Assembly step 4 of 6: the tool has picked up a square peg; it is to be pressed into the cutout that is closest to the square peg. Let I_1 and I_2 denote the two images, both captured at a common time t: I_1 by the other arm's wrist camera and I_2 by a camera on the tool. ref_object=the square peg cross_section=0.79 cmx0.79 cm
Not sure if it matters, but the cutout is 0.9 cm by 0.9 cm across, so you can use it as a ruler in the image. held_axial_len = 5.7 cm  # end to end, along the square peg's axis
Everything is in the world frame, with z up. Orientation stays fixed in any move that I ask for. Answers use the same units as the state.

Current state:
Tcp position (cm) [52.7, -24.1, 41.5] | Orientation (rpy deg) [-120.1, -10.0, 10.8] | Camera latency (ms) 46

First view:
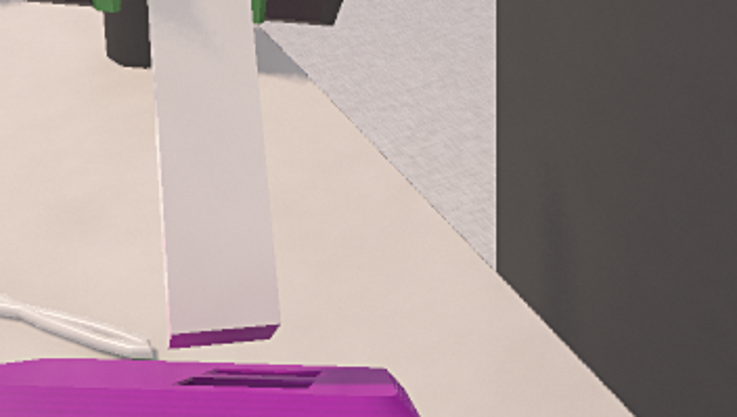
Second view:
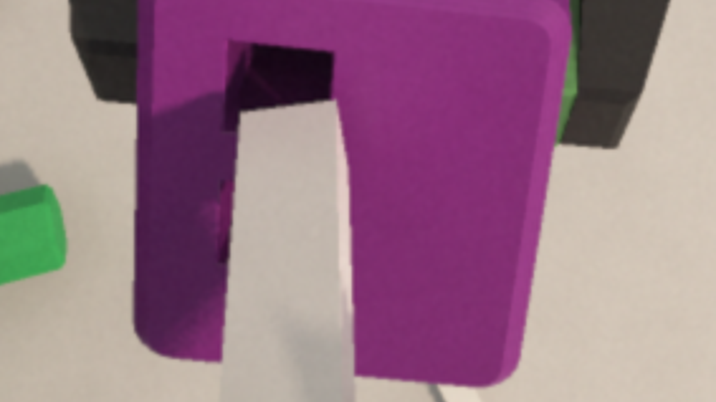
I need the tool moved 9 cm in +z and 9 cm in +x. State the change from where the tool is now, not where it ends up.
[9.0, 0.0, 9.0]
